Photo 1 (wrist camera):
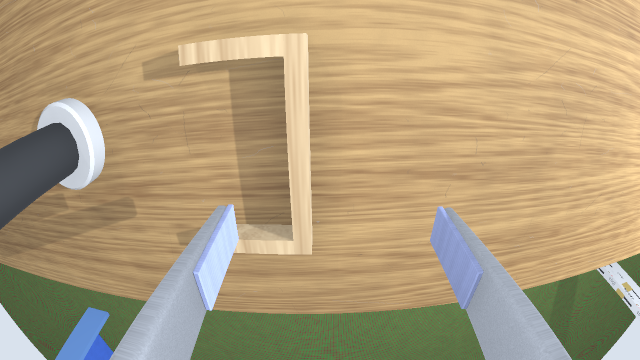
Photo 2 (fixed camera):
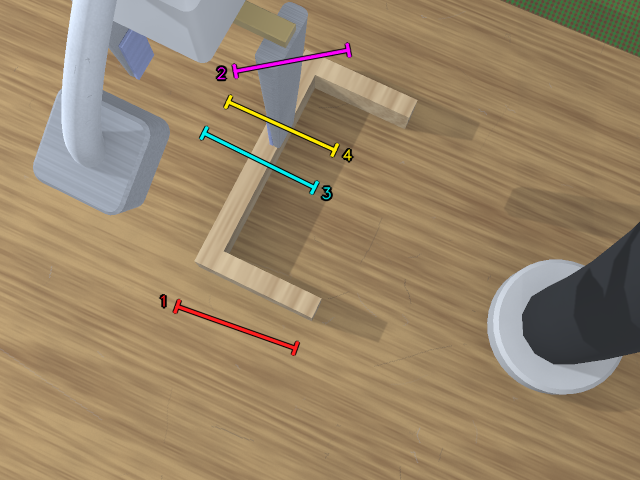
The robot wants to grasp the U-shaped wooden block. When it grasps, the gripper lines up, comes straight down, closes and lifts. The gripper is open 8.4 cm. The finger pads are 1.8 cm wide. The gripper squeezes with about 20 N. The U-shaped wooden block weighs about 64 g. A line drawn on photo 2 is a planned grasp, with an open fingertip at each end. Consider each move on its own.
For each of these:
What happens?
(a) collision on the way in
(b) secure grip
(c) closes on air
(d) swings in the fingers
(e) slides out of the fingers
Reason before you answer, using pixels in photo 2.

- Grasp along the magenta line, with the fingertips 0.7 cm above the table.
Open fingertips: [235, 71] and [348, 50]
Way in: clear.
The fingers overlap it by 1.6 cm from their tips.
They meet a corner or a slope.
That's too steep for friction to hold.
Answer: e

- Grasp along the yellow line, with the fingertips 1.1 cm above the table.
Open fingertips: [228, 101] and [334, 150]
Way in: clear.
The fingers overlap it by 1.3 cm from their tips.
Width at the pads: 1.4 cm
Once gripped, the pads press on it head-on.
Weight: about 64 g
Center of mass: [287, 173], 3.5 cm horizontally from the middle of where it's gripped
The pads can hold that.
Answer: b
